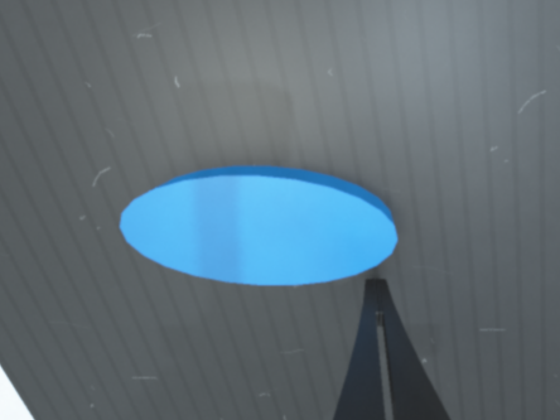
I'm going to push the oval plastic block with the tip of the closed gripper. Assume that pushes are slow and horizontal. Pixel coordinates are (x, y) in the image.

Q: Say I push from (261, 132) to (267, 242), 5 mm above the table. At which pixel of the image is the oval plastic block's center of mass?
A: (264, 225)

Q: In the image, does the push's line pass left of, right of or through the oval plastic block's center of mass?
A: Through it

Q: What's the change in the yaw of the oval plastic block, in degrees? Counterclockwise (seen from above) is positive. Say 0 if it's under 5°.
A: 0
